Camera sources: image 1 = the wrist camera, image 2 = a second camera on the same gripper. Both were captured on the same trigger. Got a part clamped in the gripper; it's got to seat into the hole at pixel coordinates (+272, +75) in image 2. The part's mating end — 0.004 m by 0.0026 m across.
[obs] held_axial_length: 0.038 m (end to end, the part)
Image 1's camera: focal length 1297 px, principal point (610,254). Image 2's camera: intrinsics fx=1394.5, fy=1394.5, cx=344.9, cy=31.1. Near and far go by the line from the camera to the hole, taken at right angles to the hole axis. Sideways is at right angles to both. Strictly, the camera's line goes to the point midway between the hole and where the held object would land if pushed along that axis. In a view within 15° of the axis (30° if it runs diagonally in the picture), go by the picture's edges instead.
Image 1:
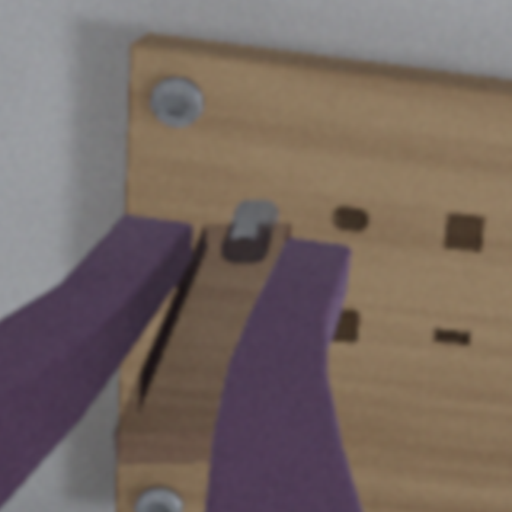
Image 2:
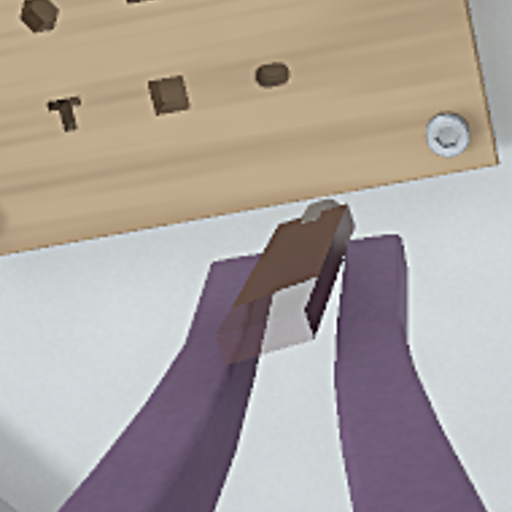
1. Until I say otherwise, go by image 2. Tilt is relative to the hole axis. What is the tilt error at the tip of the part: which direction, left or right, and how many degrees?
Right, 5°
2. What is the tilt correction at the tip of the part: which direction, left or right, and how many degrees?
Left, 5°
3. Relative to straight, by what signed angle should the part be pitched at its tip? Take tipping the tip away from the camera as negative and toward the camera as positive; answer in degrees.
+6°
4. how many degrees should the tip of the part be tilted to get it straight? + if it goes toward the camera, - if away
+6°
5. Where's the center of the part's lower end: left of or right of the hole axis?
Right
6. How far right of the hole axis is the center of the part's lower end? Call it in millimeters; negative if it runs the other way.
9.1
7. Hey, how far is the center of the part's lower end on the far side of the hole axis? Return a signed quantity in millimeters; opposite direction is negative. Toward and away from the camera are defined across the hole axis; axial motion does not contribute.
4.7
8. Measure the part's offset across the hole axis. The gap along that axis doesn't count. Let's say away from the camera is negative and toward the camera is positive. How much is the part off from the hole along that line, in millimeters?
-4.7 mm
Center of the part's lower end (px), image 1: (257,211)
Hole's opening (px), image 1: (349,219)
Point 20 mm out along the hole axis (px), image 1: (327,278)
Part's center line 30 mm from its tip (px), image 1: (194,387)
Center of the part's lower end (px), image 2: (323,211)
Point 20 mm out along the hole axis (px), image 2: (254,129)
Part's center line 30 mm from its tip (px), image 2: (279,306)
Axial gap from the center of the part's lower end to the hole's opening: 26.5 mm
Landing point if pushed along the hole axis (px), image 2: (336,128)
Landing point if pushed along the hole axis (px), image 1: (299,143)
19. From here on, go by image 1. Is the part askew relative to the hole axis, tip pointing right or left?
Left
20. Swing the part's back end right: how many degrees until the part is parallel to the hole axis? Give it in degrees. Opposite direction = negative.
-4
